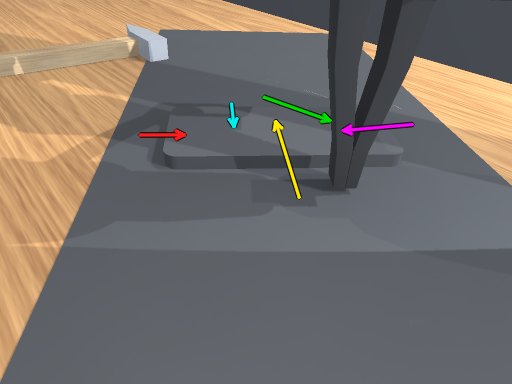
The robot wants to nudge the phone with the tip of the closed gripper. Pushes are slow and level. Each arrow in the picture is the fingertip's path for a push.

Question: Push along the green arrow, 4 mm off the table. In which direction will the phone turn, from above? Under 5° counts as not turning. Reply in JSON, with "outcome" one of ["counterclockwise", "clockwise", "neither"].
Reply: {"outcome": "clockwise"}
